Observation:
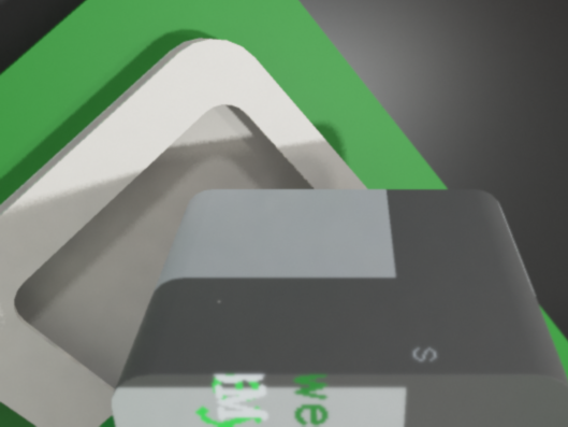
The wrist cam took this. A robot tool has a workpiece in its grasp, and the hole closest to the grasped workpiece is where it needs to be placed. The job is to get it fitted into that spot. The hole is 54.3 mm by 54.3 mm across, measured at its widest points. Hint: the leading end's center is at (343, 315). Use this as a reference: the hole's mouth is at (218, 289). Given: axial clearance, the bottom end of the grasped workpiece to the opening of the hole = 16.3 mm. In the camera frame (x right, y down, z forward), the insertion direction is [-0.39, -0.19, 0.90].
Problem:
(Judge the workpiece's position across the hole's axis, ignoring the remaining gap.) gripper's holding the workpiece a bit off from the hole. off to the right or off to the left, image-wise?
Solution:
to the right
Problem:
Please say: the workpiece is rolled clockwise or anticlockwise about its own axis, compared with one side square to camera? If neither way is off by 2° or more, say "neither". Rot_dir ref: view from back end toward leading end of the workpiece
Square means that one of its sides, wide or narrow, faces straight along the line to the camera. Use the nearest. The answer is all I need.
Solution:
neither
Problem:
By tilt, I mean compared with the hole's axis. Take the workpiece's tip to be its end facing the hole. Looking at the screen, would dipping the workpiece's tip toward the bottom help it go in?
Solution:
Yes
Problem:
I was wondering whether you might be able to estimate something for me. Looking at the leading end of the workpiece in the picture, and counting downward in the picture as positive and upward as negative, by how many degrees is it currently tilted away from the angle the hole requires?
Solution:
-16°
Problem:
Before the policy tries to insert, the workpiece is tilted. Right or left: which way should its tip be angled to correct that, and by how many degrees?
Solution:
Left, 22 degrees
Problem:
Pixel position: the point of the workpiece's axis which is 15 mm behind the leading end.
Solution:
(343, 374)
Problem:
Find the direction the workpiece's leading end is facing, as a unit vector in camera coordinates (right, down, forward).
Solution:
[0.00, -0.47, 0.88]
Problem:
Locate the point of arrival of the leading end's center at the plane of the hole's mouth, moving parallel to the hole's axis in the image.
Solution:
(313, 284)
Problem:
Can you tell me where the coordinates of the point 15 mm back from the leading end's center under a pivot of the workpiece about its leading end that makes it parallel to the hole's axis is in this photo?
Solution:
(378, 350)
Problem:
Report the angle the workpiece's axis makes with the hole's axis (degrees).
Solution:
27
